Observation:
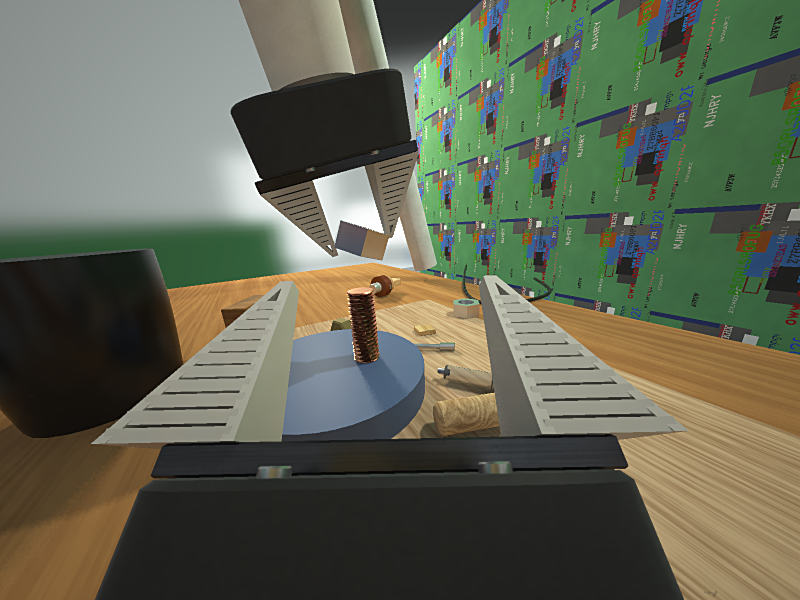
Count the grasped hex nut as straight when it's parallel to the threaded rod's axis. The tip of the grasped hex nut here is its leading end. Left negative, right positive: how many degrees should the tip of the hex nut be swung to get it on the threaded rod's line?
20°

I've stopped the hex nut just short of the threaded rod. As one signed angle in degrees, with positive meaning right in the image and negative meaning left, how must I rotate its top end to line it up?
-20°

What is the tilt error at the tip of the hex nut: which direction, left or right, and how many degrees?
Left, 20°
